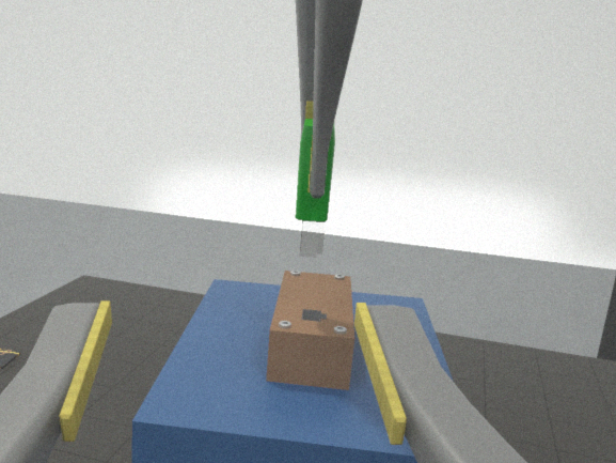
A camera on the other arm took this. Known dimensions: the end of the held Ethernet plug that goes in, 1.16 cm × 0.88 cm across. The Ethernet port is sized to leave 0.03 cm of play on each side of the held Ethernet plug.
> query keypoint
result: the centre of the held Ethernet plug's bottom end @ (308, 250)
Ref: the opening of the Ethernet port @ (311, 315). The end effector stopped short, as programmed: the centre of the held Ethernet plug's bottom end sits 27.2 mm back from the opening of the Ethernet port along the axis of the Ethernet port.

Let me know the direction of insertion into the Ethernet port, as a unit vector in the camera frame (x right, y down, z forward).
[-0.04, 0.95, 0.30]
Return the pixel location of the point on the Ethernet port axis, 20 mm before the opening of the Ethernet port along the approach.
(315, 268)
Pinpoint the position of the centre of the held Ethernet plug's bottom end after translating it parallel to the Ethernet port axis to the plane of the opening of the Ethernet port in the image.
(303, 314)
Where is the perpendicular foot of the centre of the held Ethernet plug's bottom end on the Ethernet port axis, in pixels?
(317, 251)
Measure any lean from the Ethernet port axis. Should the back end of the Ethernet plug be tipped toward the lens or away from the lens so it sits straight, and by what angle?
Away from the lens, 8.6°
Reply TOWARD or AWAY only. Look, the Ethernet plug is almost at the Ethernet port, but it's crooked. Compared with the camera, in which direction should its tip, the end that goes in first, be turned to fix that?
TOWARD
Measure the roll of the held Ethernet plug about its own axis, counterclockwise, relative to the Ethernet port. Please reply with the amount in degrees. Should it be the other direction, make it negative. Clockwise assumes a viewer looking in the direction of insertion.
0.3
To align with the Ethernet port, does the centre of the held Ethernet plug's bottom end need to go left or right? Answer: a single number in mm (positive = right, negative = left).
3.5
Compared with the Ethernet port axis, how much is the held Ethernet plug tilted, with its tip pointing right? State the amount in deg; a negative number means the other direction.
0.1
